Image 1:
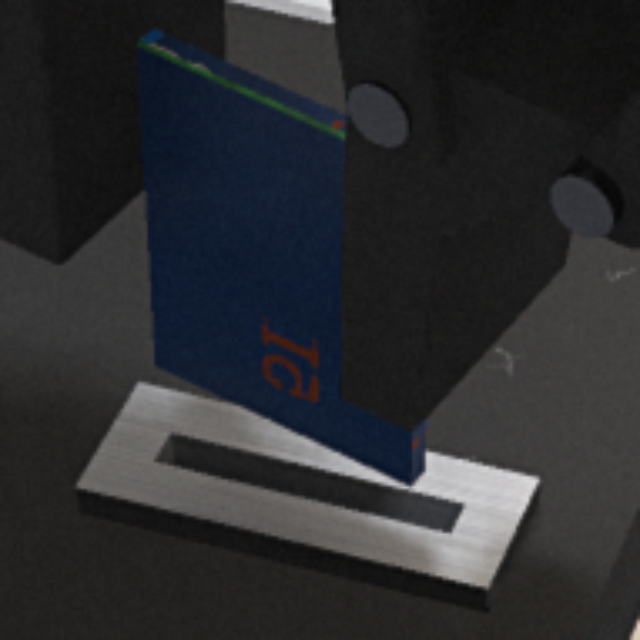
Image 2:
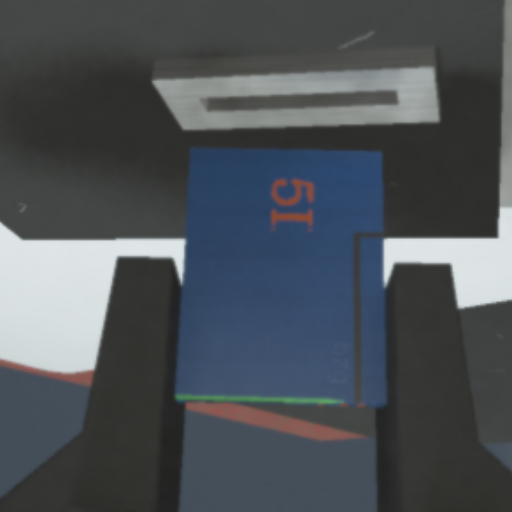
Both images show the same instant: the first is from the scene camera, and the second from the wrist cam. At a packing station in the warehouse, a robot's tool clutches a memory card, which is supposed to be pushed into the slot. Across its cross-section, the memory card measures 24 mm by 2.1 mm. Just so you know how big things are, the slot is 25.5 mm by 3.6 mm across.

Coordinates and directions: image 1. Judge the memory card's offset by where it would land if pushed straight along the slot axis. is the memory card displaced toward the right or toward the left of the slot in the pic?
toward the left
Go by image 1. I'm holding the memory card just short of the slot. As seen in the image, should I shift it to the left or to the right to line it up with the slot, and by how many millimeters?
To the right, 1.2 mm
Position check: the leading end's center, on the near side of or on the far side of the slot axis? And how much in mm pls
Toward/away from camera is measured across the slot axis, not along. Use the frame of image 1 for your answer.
0.1 mm to the near side
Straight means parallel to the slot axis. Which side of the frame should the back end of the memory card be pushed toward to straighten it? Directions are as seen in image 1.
Left
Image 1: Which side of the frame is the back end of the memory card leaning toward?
Right
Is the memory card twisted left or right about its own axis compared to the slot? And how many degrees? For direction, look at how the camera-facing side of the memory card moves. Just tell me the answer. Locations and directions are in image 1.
12 degrees left
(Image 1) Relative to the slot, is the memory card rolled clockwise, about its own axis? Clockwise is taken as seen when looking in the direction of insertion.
Yes
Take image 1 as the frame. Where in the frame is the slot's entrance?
(309, 482)
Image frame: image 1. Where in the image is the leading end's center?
(288, 420)
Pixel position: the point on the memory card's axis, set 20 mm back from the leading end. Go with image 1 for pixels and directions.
(286, 226)
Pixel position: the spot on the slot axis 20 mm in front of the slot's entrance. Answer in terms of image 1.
(294, 294)
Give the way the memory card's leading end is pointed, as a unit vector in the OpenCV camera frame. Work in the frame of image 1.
[-0.13, 0.60, 0.79]
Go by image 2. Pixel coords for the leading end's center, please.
(286, 152)
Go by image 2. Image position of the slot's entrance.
(297, 101)
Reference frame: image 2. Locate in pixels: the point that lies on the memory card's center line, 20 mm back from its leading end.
(282, 303)
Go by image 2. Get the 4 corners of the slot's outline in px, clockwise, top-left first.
(198, 98), (396, 89), (399, 104), (206, 111)
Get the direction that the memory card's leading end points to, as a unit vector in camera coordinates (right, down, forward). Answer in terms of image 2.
[0.03, -0.94, 0.35]
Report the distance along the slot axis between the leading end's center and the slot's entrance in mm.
7.0 mm
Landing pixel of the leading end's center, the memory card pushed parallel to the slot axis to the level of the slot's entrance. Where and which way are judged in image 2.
(290, 103)
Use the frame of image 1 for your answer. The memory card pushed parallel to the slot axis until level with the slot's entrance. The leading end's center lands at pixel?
(294, 484)
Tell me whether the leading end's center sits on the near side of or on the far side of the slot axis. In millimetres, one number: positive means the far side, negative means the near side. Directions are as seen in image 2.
0.8
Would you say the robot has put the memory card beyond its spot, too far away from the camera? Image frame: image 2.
Yes
